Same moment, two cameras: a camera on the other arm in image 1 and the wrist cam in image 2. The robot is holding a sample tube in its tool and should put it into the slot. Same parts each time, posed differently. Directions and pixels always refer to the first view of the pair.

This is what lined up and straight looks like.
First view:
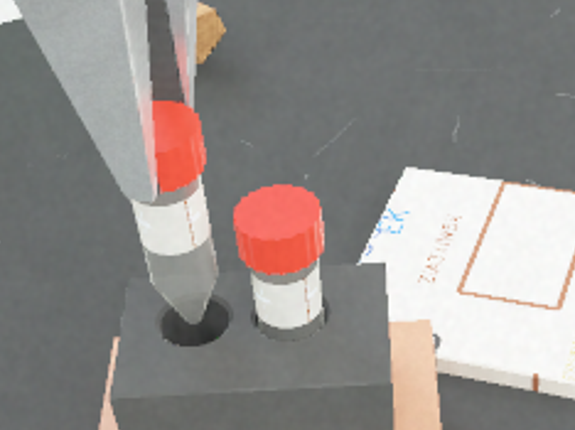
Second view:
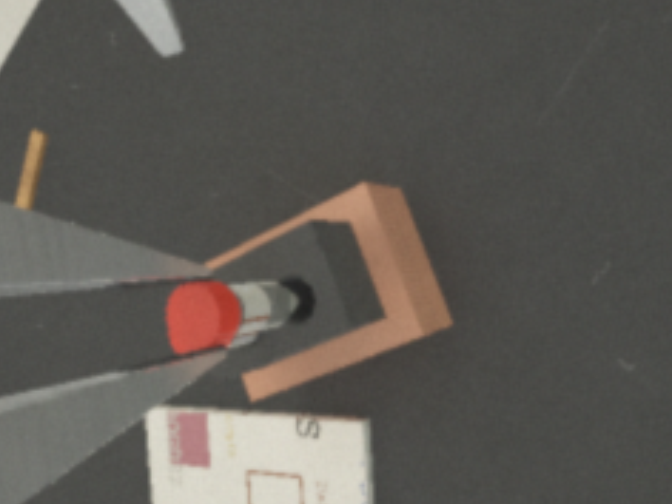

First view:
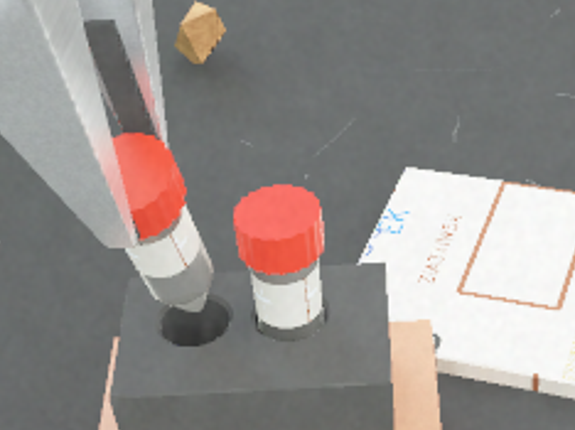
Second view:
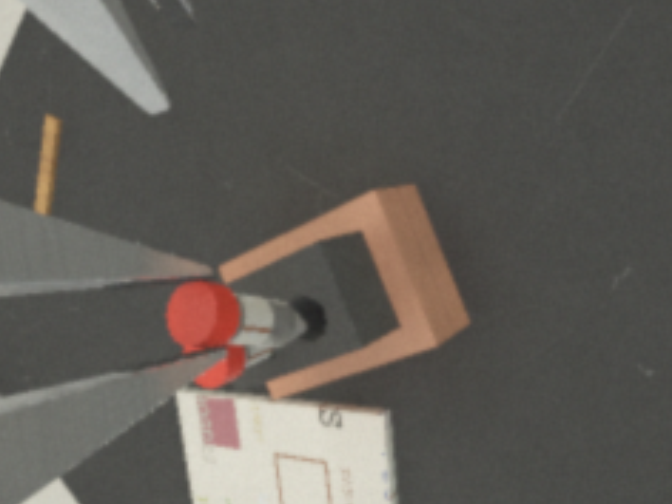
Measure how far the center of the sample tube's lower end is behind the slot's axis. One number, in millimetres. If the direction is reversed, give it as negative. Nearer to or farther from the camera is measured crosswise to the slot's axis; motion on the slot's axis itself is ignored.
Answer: +1.4
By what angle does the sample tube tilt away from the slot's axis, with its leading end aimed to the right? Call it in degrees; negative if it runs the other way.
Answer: +8.7

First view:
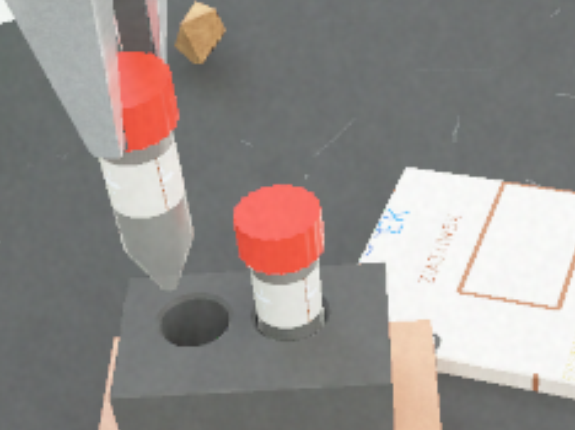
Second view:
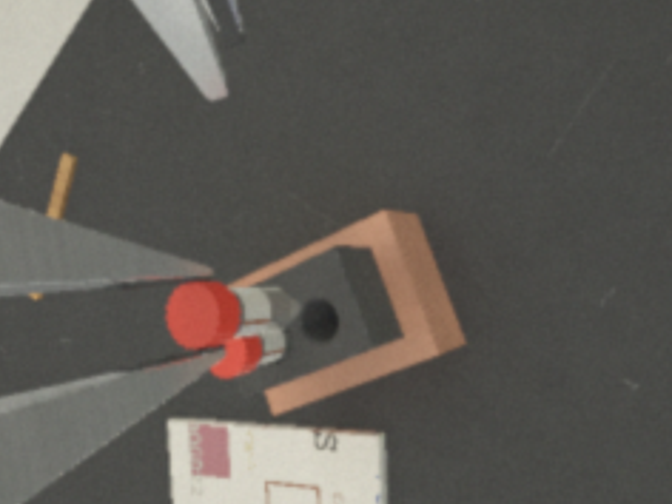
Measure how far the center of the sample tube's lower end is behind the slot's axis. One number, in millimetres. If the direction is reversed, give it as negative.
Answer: -4.6
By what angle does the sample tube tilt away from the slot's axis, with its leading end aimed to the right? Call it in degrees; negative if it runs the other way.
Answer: +0.4

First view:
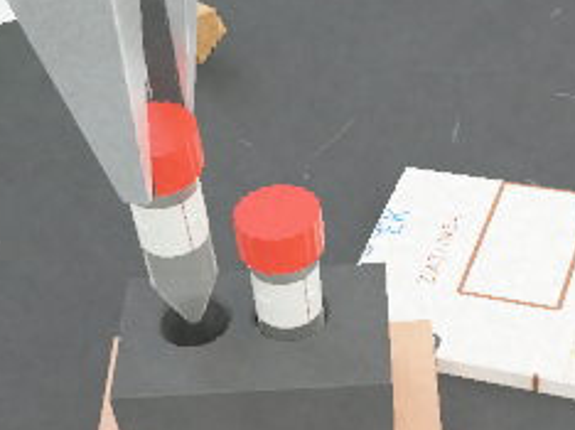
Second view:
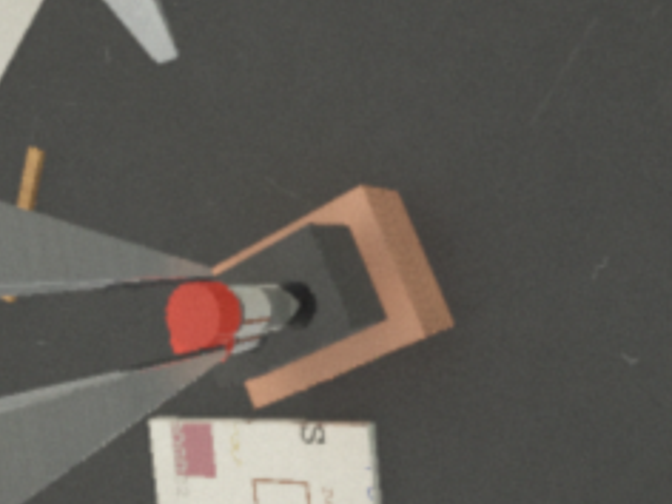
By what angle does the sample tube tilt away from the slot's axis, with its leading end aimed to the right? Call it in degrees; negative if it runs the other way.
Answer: +0.9
